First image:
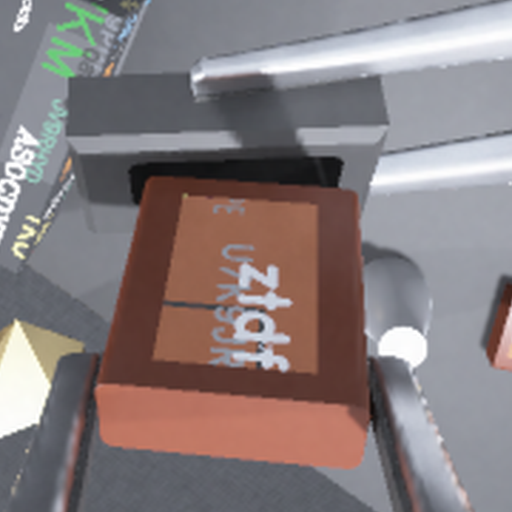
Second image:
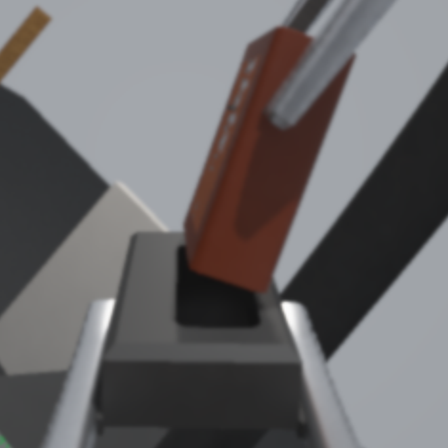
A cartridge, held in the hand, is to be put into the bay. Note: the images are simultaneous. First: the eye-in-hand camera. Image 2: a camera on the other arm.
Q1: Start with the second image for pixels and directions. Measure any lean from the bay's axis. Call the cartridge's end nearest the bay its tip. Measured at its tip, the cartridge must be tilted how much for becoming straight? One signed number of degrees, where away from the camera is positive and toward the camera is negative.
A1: +10°
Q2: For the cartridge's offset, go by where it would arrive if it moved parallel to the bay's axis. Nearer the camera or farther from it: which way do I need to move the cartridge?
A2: Farther from it.
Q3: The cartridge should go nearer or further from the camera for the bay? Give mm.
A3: Further, 2.2 mm.
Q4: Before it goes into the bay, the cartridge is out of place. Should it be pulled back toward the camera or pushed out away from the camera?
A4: Pushed out
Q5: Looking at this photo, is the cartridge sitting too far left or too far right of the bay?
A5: It's sitting too far right.
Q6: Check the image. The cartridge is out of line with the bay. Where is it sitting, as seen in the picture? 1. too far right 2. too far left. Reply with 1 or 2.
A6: 1
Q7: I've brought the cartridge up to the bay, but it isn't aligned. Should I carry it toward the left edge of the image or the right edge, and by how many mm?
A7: The left edge, 1.0 mm
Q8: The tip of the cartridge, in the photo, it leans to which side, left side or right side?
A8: left
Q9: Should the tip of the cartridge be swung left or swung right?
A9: It should be swung right.
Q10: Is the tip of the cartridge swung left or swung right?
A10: It's swung left.
